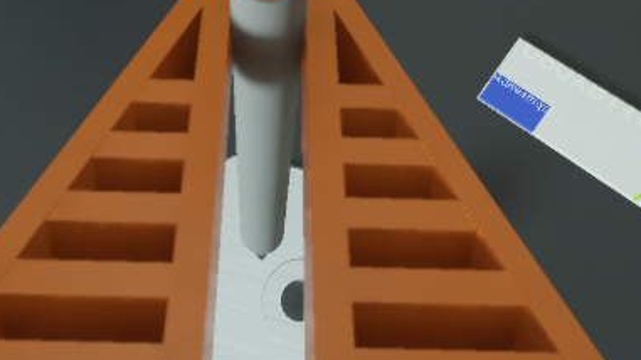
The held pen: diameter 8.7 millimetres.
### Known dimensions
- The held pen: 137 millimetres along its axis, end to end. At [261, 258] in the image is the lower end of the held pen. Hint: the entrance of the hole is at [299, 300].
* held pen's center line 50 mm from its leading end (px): [263, 185]
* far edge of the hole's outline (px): [281, 294]
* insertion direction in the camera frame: [0.27, 0.41, 0.87]
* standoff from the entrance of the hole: 43.0 mm
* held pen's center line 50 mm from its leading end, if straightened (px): [176, 226]
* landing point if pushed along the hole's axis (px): [310, 276]
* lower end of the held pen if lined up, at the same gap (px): [248, 286]
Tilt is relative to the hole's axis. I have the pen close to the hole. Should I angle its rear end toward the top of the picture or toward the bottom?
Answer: Bottom
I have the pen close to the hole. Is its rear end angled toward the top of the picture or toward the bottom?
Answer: Top
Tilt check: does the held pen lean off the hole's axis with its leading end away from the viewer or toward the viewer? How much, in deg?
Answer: away, 14.3°
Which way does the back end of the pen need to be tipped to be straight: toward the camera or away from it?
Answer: The back end needs to be tipped away from the camera.
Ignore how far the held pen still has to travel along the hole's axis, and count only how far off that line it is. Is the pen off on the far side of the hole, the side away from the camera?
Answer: No
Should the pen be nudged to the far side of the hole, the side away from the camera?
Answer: Yes
